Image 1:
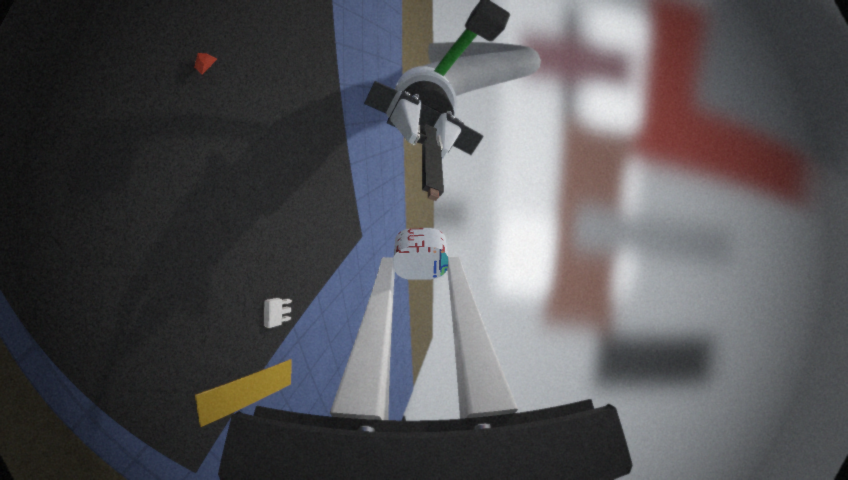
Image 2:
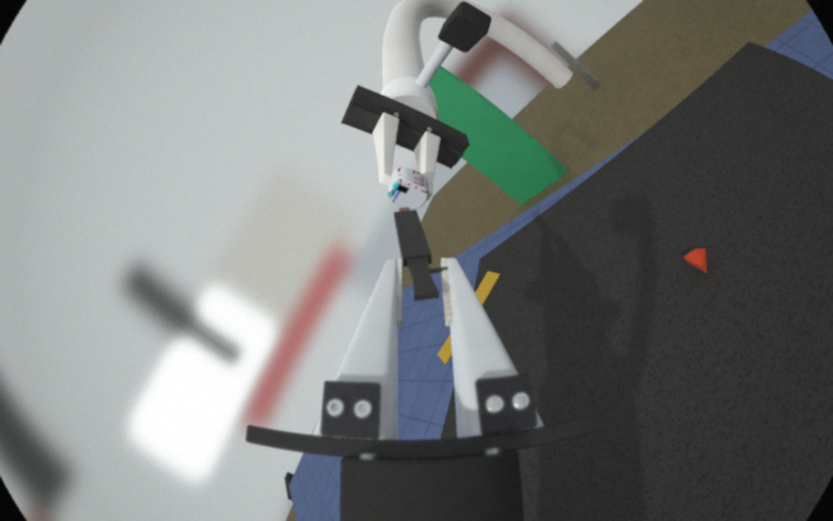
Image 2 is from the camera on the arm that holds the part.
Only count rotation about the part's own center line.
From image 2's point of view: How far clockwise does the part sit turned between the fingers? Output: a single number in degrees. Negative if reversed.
-1
